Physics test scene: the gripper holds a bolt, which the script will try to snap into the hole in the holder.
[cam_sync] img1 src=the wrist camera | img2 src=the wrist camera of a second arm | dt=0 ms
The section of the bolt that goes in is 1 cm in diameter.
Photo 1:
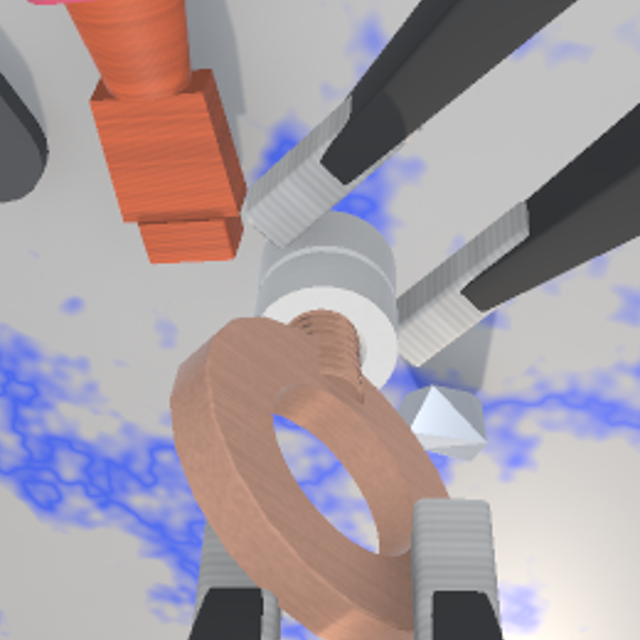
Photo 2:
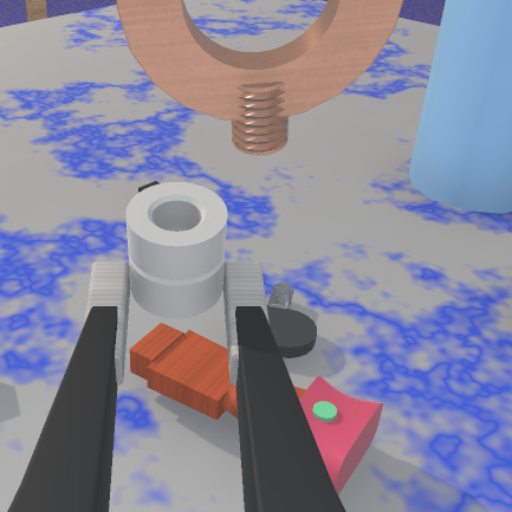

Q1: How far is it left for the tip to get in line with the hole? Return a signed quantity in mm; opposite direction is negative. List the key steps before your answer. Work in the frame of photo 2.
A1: Tip at (260, 140), hole at (176, 212)
Gap along the axis ≈ 28.0 mm
Pushed straight in, it lands at (248, 258)
Its miss has a component of 73.6 px right
Scale that way ≈ 4.75 px/mm
Offset = 73.6 / 4.75 = 15.5 mm
Answer: 15.5
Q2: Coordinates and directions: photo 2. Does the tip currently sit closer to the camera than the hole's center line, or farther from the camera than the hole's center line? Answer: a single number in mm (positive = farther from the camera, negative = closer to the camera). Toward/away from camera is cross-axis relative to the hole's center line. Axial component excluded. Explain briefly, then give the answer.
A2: Photo 2: tip at (260, 140), hole at (176, 212)
Photo 1: tip at (320, 338), hole at (324, 350)
Let g be the gap along the axis, d the offset away from photo 2's camera, and s the offset to the right in photo 2
s ≈ 15.5 mm
In photo 2 it looks 12.4 mm out along the axis: 0.78 g + 0.63 d - 0.04 s = 12.4
In photo 1 it looks -0.6 mm across the axis (right is positive): -0.73 d - 0.69 s = -0.6
Solving: g = 27.9 mm, d = -13.8 mm
Answer: -13.8
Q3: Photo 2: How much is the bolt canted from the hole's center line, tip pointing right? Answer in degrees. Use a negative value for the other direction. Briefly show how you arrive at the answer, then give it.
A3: Tip at (260, 140)
20 mm back along its center line: (259, 30)
If it were straight, that would be at (271, 30)
The difference has a component of 11.6 px left
At about 6.51 px/mm, that's 11.6 / 6.51 = 1.8 mm
Its back end leans asin(1.8 / 20) = 5° that way, so its tip points right
Answer: 5
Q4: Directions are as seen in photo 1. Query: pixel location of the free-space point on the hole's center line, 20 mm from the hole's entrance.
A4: (320, 431)
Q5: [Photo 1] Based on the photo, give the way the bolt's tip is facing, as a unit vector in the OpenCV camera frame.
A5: [-0.04, -0.72, 0.69]
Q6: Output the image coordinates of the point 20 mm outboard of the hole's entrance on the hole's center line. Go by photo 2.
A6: (176, 133)
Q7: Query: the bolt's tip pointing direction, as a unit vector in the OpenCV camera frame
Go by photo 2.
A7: [0.09, 0.71, 0.70]
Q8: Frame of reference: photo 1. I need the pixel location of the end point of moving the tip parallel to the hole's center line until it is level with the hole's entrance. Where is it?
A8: (325, 227)
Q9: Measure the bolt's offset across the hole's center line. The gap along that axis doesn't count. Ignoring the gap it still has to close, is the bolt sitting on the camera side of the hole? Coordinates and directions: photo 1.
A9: Yes
